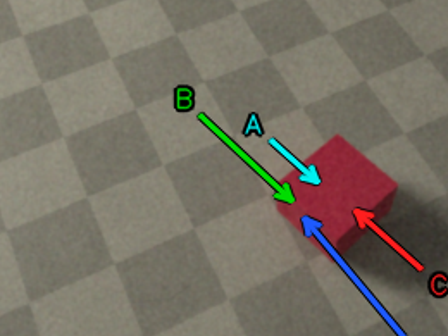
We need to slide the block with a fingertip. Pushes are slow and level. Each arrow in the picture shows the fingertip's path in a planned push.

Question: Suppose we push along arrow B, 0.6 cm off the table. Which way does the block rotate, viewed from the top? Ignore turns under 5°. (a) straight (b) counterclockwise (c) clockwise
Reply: b
